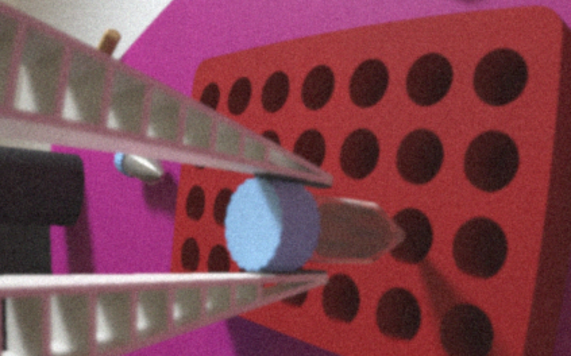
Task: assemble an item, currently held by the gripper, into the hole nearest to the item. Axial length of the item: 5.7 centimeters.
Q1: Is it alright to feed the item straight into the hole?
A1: Yes. It's lined up and straight, so slide it straight in.
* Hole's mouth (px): (408, 236)
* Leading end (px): (399, 235)
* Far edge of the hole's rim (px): (385, 234)
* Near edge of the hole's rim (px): (433, 238)
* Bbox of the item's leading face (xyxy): [393, 228, 404, 242]
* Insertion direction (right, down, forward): [0.65, 0.01, 0.76]
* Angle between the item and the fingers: 8.9°
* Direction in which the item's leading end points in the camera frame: [0.65, 0.01, 0.76]
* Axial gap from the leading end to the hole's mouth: 5 mm
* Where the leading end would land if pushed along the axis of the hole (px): (409, 236)
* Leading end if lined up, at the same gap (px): (398, 235)
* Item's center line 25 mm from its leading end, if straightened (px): (344, 231)
